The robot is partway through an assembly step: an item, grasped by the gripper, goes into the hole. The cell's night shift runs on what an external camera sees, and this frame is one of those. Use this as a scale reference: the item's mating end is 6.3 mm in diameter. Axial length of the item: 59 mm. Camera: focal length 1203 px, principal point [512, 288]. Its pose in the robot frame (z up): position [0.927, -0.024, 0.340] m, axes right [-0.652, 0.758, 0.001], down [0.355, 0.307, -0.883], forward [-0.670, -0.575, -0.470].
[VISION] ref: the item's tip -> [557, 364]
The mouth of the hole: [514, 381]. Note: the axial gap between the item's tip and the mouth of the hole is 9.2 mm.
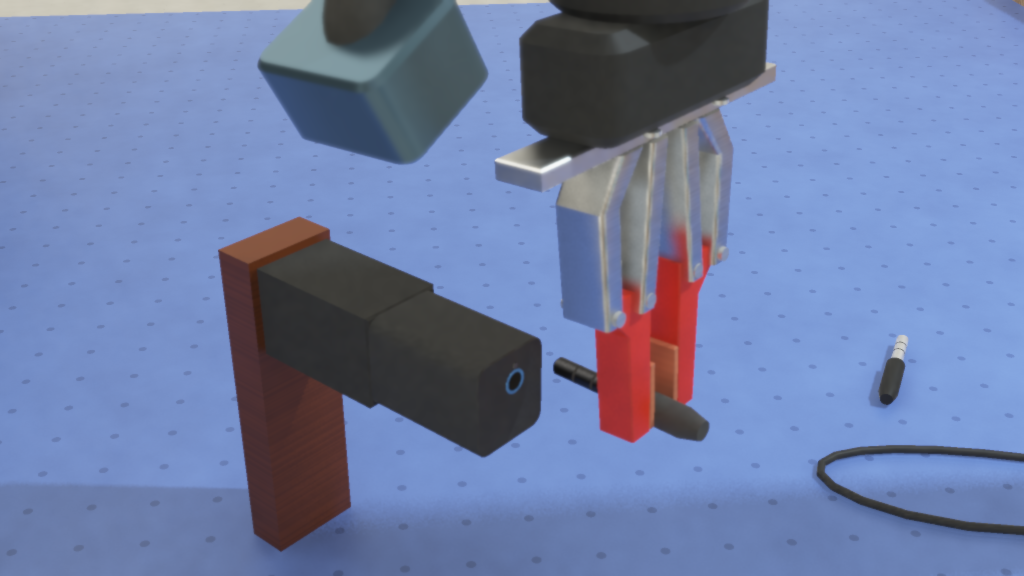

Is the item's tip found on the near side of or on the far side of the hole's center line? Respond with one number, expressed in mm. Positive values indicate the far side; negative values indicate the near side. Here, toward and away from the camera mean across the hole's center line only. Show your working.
Tip at [557, 364], hole at [514, 381]
Gap along the axis ≈ 9.2 mm
Pushed straight in, it lands at [536, 355]
Its miss has a component of 8.8 px to the far side
Scale that way ≈ 1.61 px/mm
Offset = 8.8 / 1.61 = 5.5 mm
Final answer: 5.5
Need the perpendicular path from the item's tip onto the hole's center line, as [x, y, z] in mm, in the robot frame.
[11.1, 0.0, -5.1]
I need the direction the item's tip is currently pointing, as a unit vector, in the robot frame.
[-0.02, -1.00, 0.00]
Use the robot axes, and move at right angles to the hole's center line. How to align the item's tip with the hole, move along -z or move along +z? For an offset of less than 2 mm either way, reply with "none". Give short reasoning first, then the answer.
Move toward the bottom of the picture ≈ 10.9 mm, along [0.63, 0.00, -0.78]
Move to the far side ≈ -5.4 mm, along [-0.78, 0.00, -0.63]
z: 10.9 × -0.78 + -5.4 × -0.63 = -5.1 mm
Final answer: -z
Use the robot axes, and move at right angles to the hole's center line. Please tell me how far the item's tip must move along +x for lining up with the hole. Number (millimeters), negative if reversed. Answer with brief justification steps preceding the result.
Move toward the bottom of the picture ≈ 10.9 mm, along [0.63, 0.00, -0.78]
Move to the far side ≈ -5.4 mm, along [-0.78, 0.00, -0.63]
x: 10.9 × 0.63 + -5.4 × -0.78 = 11.1 mm
Final answer: 11.1
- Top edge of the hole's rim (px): [518, 371]
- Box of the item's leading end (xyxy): [552, 358, 561, 370]
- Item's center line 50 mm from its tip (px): [679, 420]
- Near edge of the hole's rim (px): [509, 379]
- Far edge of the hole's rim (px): [519, 383]
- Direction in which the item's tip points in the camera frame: [-0.75, -0.31, 0.59]
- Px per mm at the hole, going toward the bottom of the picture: 3.0
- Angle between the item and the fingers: 93°
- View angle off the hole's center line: 57°
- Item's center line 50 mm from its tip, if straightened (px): [681, 419]
